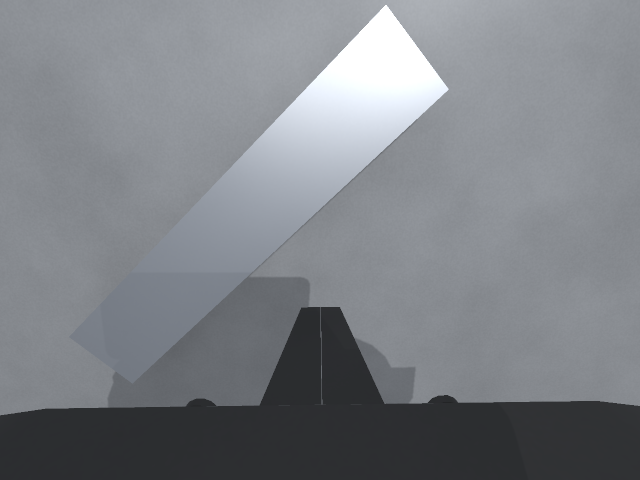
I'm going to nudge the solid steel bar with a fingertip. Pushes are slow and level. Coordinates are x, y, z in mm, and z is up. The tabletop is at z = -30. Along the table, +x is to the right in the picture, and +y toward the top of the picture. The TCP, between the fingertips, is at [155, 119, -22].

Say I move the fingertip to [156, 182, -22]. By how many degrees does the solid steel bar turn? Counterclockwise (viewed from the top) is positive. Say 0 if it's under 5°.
16
